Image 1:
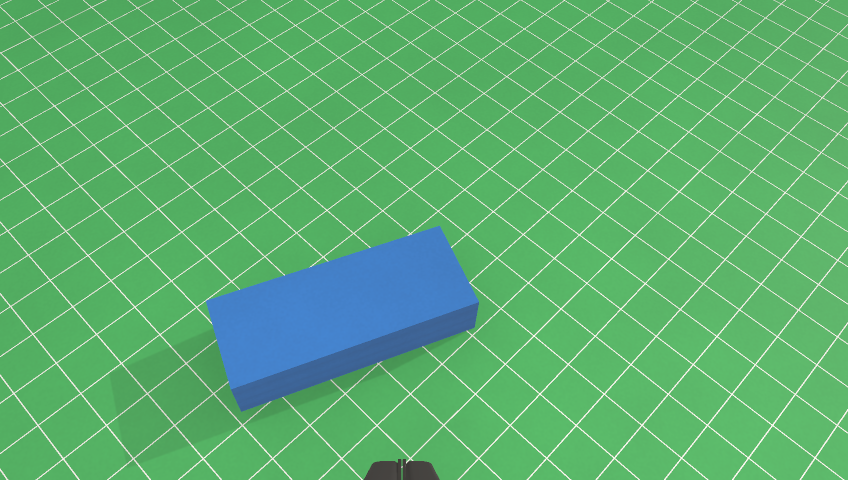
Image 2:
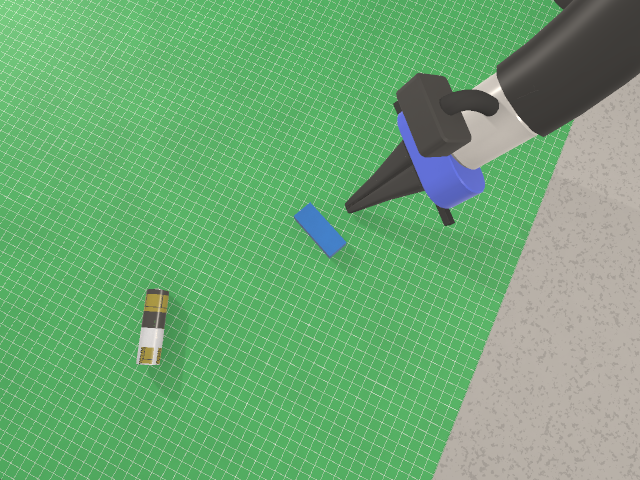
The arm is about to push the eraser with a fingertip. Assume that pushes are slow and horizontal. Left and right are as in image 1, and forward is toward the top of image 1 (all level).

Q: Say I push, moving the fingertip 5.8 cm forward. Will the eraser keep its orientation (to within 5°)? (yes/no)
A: no
